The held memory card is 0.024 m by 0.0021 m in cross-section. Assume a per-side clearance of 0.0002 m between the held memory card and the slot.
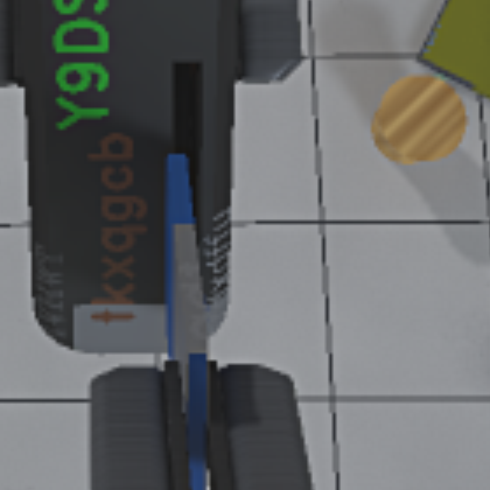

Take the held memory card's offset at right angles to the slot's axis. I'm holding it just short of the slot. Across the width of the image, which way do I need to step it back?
To the right.

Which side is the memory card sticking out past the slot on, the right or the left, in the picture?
left

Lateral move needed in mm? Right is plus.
2.2 mm

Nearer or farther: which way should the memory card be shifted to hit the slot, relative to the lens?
Nearer

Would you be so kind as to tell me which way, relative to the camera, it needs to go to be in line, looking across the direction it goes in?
Toward the camera

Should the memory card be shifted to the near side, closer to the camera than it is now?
Yes
